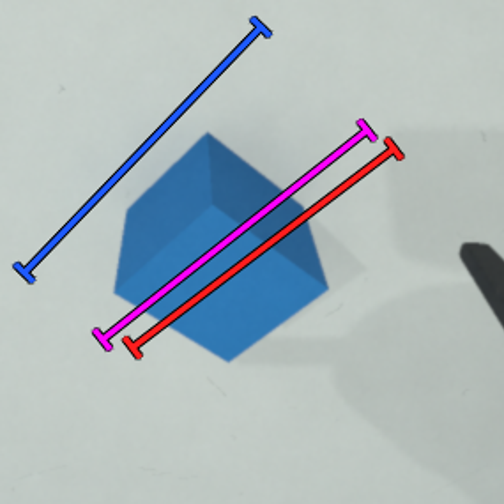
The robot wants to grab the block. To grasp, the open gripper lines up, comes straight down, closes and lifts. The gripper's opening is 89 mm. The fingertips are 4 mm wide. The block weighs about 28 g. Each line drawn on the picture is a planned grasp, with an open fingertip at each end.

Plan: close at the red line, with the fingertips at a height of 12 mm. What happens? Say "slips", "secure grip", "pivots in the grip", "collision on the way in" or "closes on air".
secure grip
